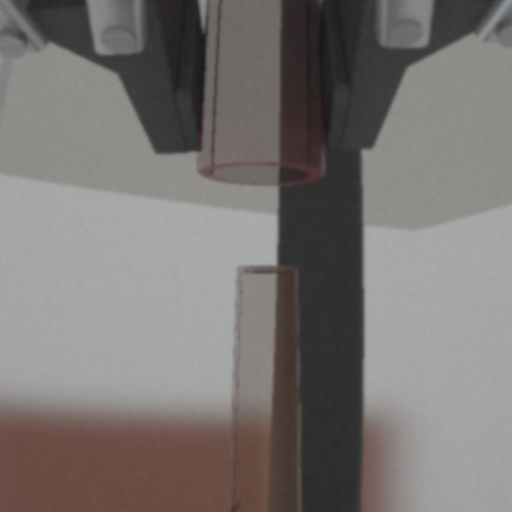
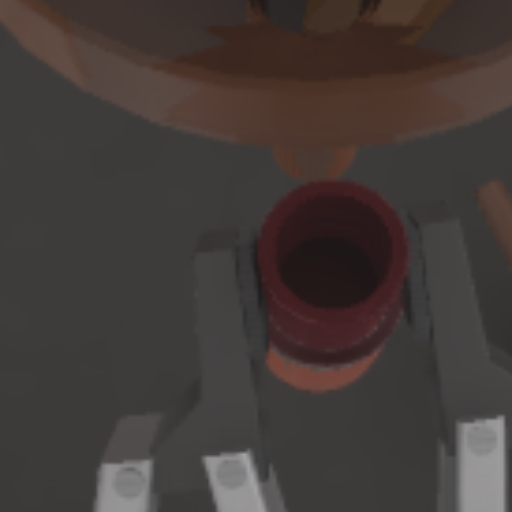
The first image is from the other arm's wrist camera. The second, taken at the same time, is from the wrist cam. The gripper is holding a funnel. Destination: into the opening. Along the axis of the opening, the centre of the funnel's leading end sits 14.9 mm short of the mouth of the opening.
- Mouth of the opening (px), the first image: (260, 175)
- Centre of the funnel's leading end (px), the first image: (267, 267)
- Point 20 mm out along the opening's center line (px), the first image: (258, 296)
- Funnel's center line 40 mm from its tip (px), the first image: (265, 470)
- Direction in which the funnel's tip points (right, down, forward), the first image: [0.01, -0.98, 0.18]
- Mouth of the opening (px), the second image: (333, 251)
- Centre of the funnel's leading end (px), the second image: (314, 143)
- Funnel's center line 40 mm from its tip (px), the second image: (314, 17)
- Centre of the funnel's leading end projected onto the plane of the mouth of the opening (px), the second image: (312, 168)
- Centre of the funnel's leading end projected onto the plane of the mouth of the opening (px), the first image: (268, 187)

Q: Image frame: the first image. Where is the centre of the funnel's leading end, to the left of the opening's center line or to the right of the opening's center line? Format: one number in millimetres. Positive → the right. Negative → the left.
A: 1.4

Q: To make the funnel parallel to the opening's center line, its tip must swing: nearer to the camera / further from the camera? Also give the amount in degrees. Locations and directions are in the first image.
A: Further, 5 degrees

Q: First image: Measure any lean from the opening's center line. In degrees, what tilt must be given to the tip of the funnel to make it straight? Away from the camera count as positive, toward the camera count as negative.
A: +5°

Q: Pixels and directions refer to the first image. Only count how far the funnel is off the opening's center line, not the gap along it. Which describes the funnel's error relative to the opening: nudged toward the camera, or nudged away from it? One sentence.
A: It's nudged away from the camera.

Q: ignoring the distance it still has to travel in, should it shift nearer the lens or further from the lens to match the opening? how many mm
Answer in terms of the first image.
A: nearer the lens, 12.3 mm

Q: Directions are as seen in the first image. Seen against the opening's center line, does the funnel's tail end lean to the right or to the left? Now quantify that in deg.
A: 0 degrees

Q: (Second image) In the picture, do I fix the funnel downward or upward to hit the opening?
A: Fix it downward in the picture.
